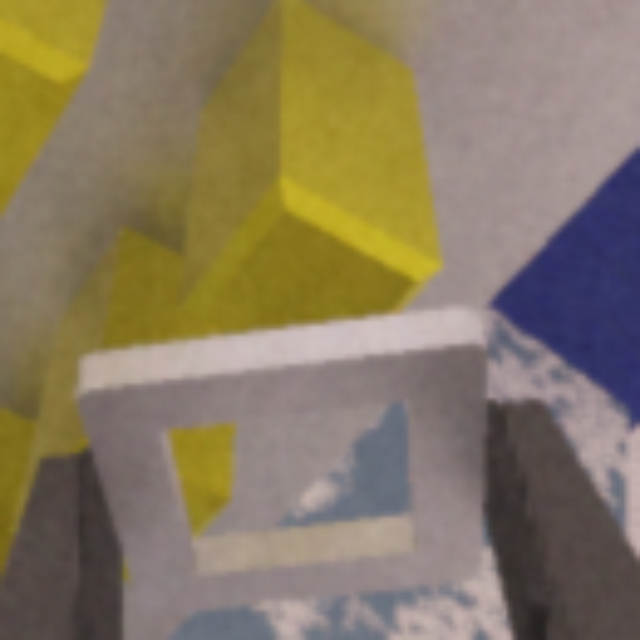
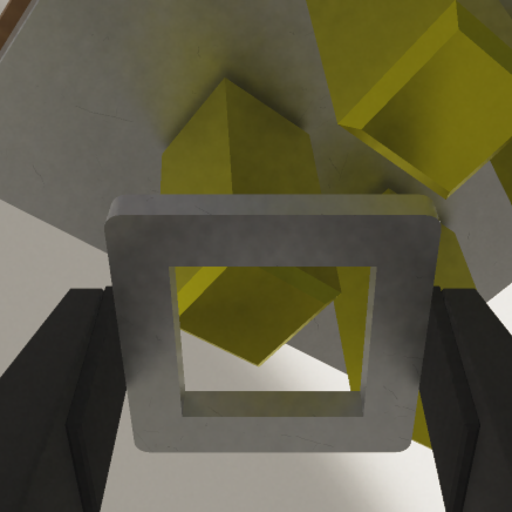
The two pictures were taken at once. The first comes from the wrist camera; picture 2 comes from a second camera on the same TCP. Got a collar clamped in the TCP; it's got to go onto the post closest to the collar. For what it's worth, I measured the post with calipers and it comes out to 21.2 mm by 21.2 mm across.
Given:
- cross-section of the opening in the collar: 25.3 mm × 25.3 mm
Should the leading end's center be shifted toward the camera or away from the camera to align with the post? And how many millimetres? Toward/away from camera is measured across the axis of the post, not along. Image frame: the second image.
away, 11.1 mm

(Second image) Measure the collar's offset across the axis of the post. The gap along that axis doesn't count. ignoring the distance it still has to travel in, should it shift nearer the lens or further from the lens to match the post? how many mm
further from the lens, 11.1 mm

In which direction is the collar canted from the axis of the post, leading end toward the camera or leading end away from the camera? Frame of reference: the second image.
away

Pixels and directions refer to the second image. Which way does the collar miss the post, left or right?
right

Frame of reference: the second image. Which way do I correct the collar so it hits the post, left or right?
left

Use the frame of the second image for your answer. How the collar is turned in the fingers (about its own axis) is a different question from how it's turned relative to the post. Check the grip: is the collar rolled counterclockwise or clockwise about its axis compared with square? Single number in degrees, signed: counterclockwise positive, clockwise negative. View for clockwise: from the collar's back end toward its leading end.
0

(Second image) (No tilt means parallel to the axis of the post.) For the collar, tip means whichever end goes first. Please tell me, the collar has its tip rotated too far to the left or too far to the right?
Too far to the right.

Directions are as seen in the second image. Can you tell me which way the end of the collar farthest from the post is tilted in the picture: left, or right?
Left
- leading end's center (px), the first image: [291, 457]
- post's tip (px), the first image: [307, 300]
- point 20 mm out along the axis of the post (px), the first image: [309, 420]
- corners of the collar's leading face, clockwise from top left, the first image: [74, 353], [479, 302], [472, 544], [142, 580]
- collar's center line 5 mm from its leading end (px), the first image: [295, 493]
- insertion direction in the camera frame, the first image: [0.06, -0.65, 0.76]
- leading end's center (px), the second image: [272, 322]
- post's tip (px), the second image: [248, 314]
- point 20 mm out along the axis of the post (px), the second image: [256, 415]
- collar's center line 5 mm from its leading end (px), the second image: [272, 345]
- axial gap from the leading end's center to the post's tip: 13.1 mm
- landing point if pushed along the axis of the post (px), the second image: [265, 258]
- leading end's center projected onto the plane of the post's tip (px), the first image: [292, 379]

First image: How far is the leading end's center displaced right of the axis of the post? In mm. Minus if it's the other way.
-1.8
